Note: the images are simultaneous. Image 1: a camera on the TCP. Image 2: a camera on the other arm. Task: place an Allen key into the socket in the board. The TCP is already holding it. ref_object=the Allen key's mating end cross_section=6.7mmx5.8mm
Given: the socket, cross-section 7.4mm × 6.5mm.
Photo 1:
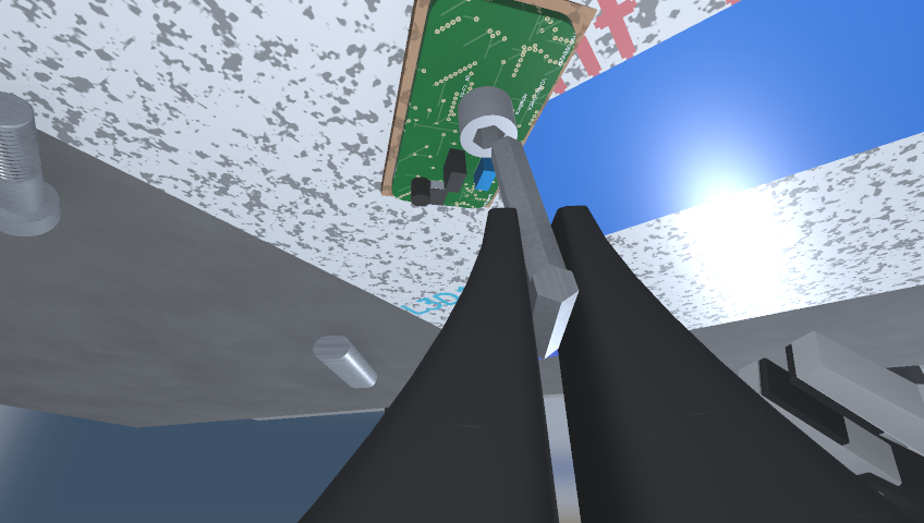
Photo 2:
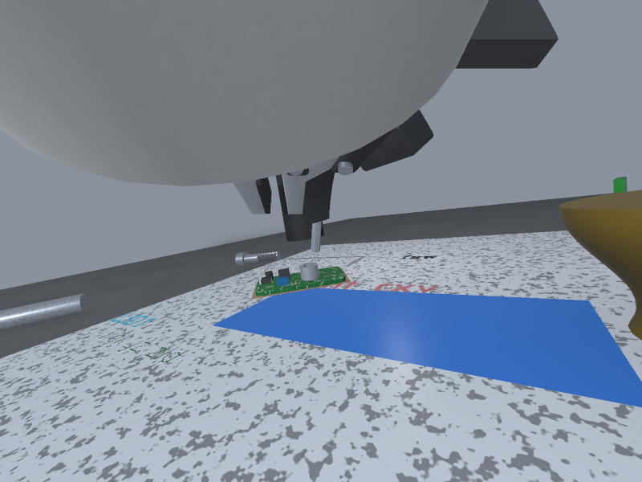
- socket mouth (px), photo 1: [488, 137]
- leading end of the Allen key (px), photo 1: [505, 148]
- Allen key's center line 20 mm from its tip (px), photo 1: [527, 219]
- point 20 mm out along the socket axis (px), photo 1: [498, 211]
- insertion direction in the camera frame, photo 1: [-0.07, -0.87, 0.50]
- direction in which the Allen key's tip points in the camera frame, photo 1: [-0.12, -0.75, 0.65]
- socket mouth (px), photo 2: [308, 265]
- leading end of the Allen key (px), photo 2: [315, 251]
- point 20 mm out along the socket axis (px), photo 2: [304, 236]
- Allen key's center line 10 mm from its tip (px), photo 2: [316, 236]
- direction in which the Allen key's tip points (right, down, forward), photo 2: [-0.05, 0.98, 0.17]
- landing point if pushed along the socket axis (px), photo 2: [317, 263]
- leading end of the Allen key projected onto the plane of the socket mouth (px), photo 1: [500, 116]
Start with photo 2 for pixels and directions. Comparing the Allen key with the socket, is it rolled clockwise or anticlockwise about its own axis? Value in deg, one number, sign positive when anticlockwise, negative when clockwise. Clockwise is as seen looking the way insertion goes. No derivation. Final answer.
15
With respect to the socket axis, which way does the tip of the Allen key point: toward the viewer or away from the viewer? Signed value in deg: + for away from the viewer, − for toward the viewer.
-1
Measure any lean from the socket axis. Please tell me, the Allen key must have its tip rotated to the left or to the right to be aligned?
To the right.
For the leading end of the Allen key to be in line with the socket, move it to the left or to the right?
left
